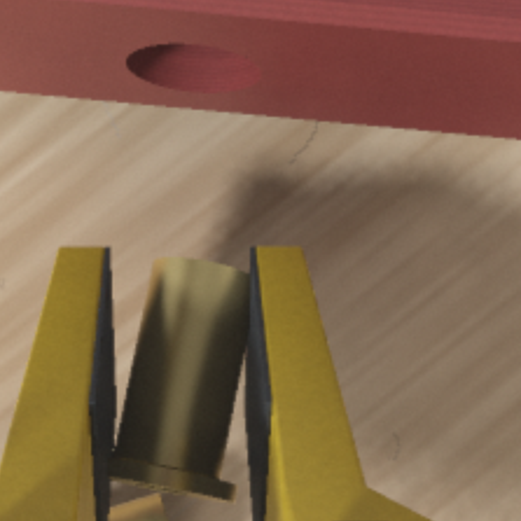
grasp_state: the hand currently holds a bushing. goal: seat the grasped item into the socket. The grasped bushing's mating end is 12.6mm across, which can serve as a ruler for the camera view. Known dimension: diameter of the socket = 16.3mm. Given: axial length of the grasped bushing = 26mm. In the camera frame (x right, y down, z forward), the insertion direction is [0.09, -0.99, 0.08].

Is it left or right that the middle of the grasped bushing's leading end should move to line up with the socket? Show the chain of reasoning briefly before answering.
Tip at [205, 273], socket at [193, 69]
Gap along the axis ≈ 24.8 mm
Pushed straight in, it lands at [224, 66]
Its miss has a component of 30.6 px right
Scale that way ≈ 8.38 px/mm
Offset = 30.6 / 8.38 = 3.7 mm
Answer: Left
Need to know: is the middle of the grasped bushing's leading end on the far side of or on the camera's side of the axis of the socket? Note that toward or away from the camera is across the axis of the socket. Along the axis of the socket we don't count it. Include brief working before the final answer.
Tip at [205, 273], socket at [193, 69]
Gap along the axis ≈ 24.8 mm
Pushed straight in, it lands at [224, 66]
Its miss has a component of 5.9 px towards the camera
Scale that way ≈ 2.95 px/mm
Offset = 5.9 / 2.95 = 2.0 mm
Answer: Camera's side
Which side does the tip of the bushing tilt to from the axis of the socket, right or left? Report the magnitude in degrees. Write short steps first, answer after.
Tip at [205, 273]
20 mm back along its center line: [171, 441]
If it were straight, that would be at [189, 444]
The difference has a component of 18.0 px left
At about 8.69 px/mm, that's 18.0 / 8.69 = 2.1 mm
Its rear end leans asin(2.1 / 20) = 6° that way, so its tip points right
Answer: Right, 6°
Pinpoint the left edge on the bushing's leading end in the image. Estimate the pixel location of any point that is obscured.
[152, 262]
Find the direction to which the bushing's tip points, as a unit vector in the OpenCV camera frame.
[0.19, -0.97, 0.13]
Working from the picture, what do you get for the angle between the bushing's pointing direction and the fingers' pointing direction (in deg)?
48°
